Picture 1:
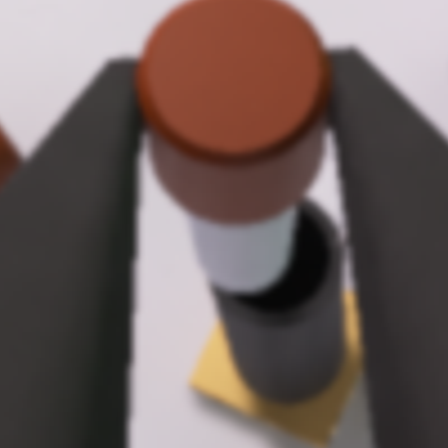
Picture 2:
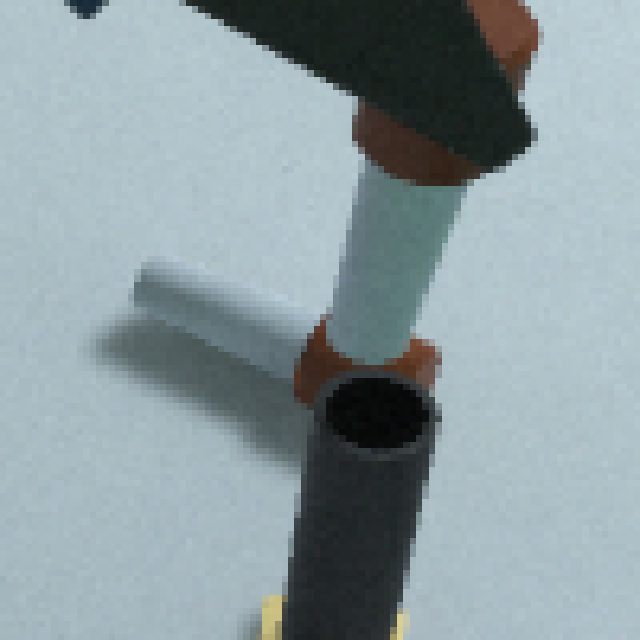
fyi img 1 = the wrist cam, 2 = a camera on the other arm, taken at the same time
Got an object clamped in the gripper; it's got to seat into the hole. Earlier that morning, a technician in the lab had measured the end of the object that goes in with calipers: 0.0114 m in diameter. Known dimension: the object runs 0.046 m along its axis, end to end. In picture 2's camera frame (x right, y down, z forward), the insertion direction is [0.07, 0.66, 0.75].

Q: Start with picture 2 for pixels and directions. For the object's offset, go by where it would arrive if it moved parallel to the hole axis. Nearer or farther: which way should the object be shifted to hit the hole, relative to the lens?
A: Nearer
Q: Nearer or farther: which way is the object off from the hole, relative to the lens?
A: Farther
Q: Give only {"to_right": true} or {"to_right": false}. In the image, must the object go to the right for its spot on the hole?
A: {"to_right": true}
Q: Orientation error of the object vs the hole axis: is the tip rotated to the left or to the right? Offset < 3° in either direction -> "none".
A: Left
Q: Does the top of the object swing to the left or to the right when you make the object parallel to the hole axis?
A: Left
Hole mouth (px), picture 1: [274, 257]
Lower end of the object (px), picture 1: [241, 246]
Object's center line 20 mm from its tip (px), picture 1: [238, 179]
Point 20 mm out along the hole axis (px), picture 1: [267, 210]
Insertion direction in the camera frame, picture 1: [0.02, 0.38, 0.92]
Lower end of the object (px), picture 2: [366, 334]
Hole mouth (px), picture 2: [376, 413]
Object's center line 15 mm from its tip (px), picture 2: [394, 241]
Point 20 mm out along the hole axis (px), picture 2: [398, 293]
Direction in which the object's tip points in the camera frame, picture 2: [-0.01, 0.65, 0.76]
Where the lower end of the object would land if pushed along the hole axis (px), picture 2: [355, 398]
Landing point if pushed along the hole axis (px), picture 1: [247, 270]
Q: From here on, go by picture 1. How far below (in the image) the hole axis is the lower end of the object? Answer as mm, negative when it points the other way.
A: 1.4
